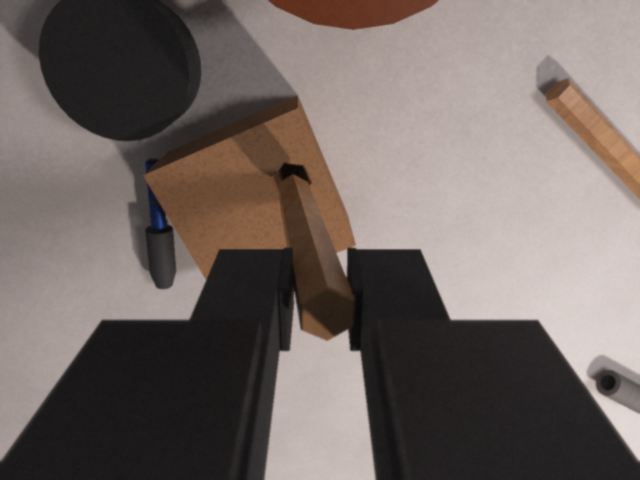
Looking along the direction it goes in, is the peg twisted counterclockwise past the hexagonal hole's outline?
No.

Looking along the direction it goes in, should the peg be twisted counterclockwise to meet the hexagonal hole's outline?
Yes.

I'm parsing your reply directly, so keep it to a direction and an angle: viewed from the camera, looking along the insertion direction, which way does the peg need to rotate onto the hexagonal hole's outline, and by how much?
counterclockwise 22°

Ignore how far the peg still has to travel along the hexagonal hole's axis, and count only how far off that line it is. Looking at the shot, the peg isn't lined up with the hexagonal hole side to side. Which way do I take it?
Left

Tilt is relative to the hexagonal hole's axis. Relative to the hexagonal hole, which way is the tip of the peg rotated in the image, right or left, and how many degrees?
Left, 5 degrees

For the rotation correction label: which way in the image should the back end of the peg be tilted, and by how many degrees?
Left, 5°

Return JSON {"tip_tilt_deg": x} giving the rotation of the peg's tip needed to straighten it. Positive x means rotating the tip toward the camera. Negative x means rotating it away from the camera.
{"tip_tilt_deg": 3}

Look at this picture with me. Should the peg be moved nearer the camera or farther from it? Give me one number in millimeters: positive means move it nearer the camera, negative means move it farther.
+1.4 mm
